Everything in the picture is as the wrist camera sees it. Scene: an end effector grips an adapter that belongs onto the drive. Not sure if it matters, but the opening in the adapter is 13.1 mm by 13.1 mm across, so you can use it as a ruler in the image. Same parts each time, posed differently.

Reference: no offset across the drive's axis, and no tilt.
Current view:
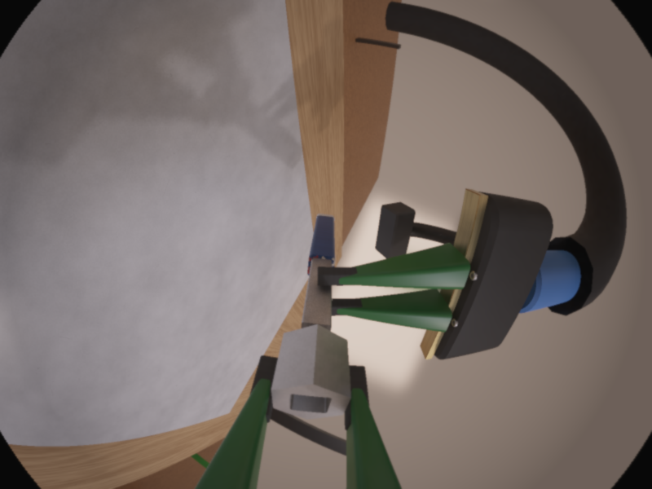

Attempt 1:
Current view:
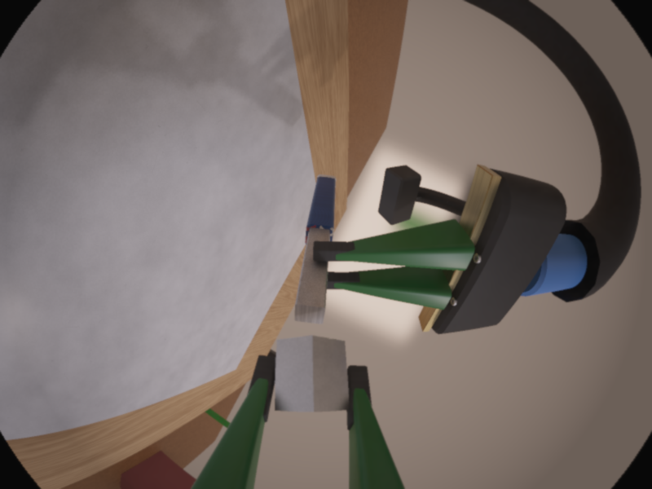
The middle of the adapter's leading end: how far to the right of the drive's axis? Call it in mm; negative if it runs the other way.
1.7
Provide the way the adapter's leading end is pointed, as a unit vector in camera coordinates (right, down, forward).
[-0.03, -0.77, 0.63]

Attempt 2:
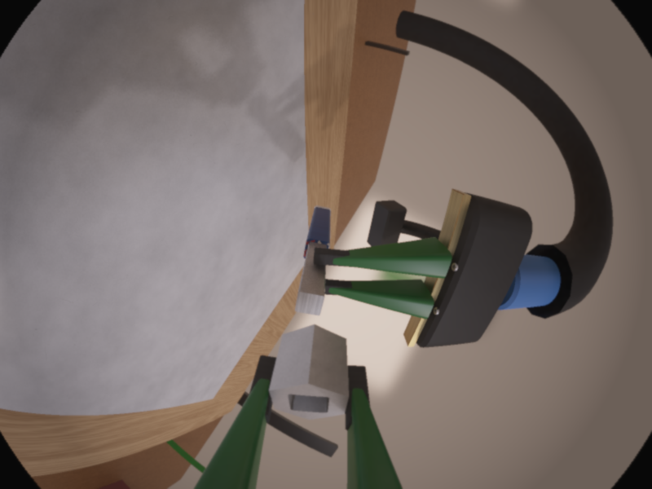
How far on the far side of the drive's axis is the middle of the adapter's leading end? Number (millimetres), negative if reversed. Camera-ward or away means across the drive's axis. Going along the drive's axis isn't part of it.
2.7
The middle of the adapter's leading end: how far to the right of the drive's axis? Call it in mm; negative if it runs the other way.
4.1
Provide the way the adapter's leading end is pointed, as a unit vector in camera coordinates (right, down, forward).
[0.04, -0.42, 0.91]

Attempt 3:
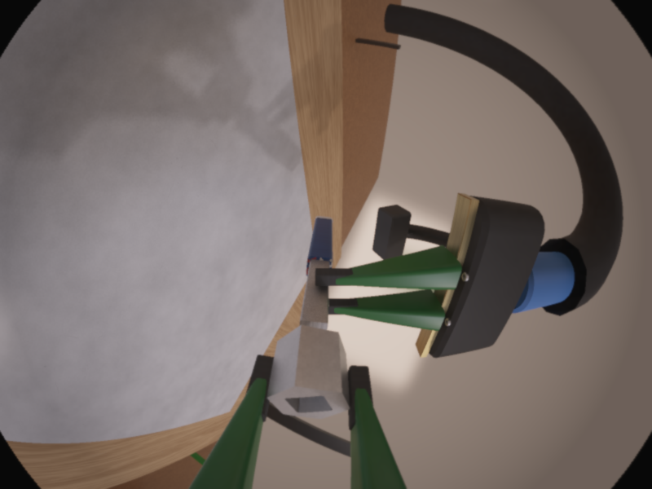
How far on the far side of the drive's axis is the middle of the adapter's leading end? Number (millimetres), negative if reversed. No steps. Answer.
-4.2
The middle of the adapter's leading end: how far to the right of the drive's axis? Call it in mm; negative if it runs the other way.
0.4
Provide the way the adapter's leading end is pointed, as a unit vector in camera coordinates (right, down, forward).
[0.00, -0.45, 0.89]

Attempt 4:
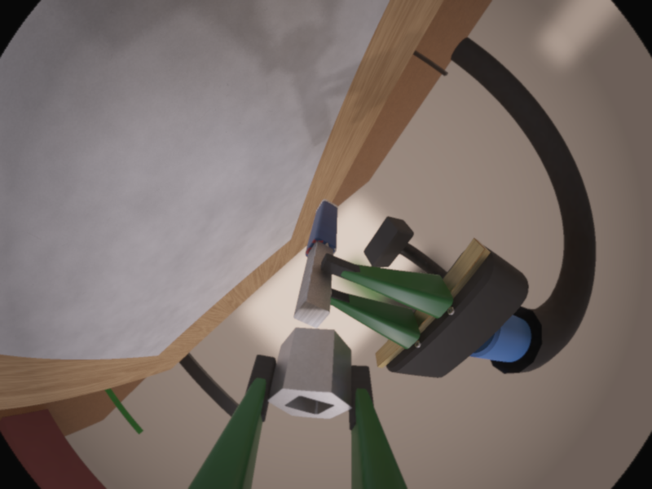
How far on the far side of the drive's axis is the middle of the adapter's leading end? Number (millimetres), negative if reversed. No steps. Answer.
2.2
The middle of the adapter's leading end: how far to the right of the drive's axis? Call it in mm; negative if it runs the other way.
3.6
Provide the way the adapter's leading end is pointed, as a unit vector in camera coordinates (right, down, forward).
[0.06, -0.47, 0.88]
